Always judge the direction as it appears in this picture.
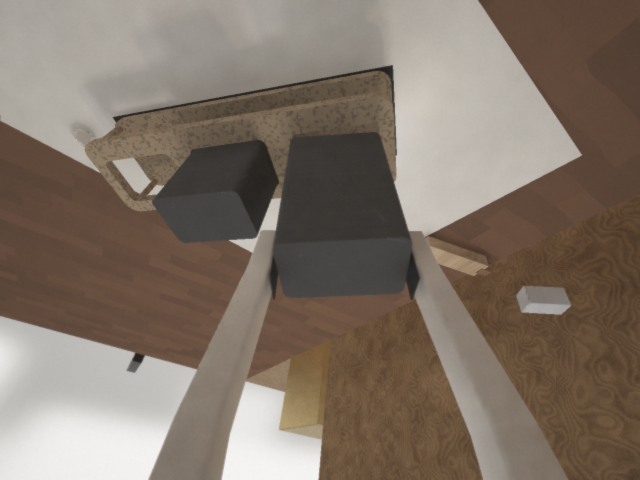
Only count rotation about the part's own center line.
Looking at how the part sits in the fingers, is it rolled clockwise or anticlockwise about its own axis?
anticlockwise
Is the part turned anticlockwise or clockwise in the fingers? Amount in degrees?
anticlockwise, 4°
